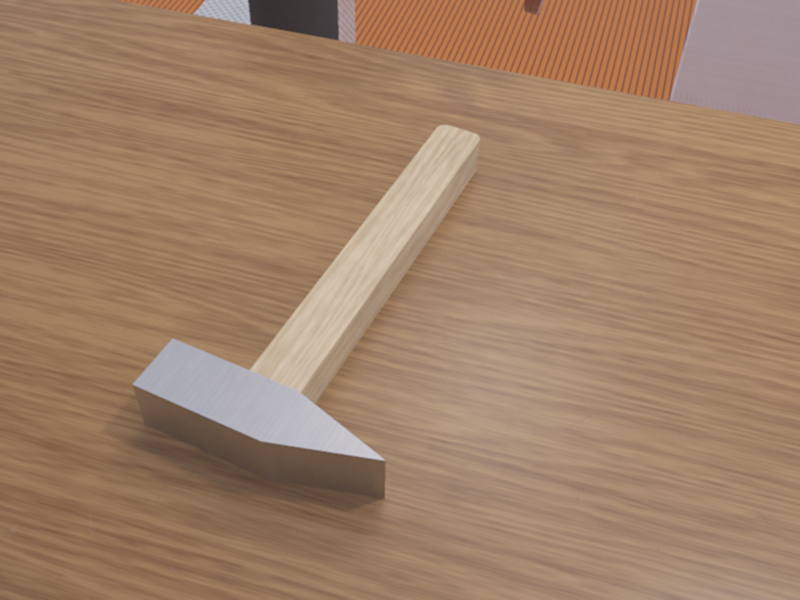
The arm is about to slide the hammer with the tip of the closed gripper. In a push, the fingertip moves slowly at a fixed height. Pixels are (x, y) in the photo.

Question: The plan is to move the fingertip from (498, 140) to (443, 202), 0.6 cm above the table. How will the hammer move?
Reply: It slides along with almost no turn.
